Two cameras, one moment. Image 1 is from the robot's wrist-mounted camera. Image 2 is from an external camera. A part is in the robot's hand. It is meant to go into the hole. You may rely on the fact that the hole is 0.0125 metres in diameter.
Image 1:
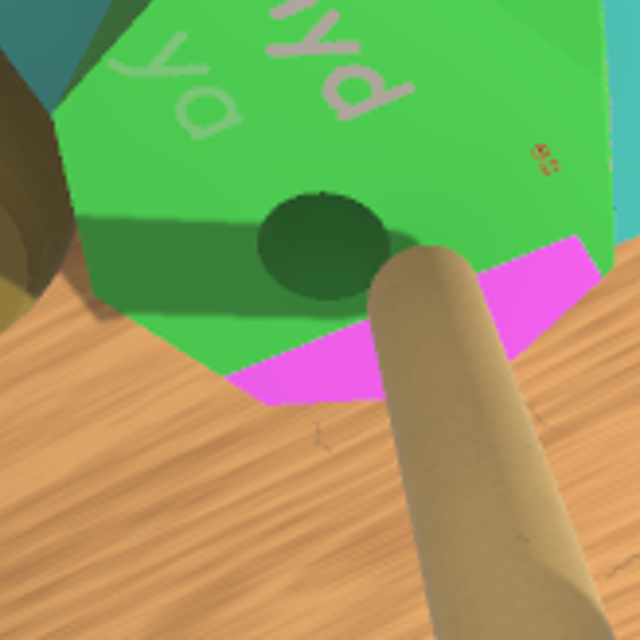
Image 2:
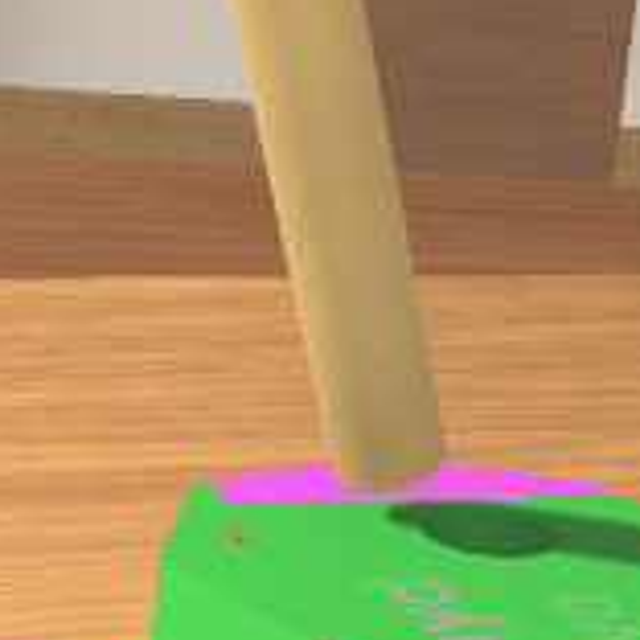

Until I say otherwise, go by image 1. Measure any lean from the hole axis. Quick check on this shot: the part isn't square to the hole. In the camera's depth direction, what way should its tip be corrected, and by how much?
Toward the camera, 20.0°
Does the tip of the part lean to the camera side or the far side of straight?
It leans to the far side, by 20.0°.
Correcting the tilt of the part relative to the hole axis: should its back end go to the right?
No
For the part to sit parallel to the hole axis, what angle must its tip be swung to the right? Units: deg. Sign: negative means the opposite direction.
+9.4
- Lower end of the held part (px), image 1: [423, 300]
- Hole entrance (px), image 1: [324, 247]
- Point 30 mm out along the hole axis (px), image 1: [262, 521]
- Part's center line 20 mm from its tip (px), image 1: [456, 409]
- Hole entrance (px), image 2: [490, 532]
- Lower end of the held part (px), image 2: [390, 458]
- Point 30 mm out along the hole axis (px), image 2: [530, 199]
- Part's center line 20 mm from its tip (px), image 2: [350, 262]
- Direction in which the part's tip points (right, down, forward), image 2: [0.16, 0.82, 0.55]
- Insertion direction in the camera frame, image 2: [-0.11, 0.94, 0.31]
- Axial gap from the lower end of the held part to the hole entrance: 5.0 mm
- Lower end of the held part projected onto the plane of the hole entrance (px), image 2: [384, 511]
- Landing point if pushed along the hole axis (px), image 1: [428, 262]
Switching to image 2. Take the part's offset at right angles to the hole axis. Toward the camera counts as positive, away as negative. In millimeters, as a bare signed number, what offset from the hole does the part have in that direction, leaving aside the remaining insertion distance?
-2.6
